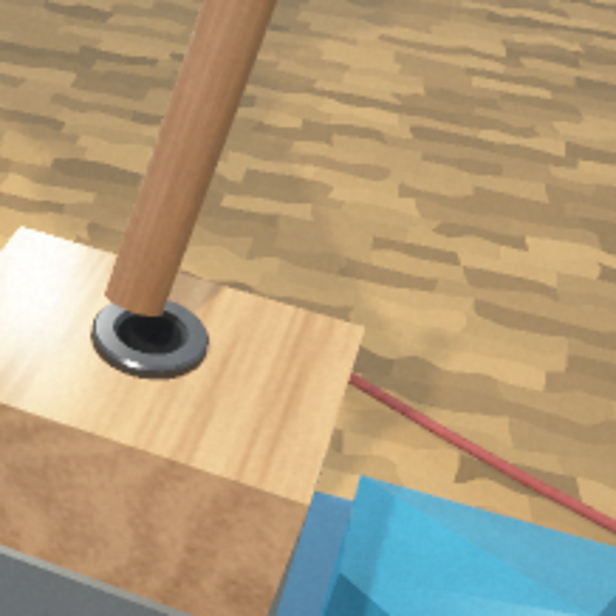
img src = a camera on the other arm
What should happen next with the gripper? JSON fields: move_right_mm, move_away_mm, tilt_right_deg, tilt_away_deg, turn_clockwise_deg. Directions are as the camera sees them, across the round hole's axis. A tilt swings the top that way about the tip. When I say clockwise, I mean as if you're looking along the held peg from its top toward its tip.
{"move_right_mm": 2.9, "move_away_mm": -0.6, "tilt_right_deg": -9, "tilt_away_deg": -19, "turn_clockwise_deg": 0}
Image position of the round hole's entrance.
(151, 330)
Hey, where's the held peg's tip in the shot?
(133, 302)
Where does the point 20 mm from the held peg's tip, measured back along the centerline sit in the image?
(186, 154)
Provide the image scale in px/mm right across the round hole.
7.5
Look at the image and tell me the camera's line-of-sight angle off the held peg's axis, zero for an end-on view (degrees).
73
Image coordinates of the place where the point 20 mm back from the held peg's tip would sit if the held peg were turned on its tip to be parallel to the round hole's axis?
(157, 167)
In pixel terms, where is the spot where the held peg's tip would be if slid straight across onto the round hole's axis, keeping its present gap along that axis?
(155, 309)
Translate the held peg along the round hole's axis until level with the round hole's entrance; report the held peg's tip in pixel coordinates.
(130, 323)
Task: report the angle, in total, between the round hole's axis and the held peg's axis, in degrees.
21
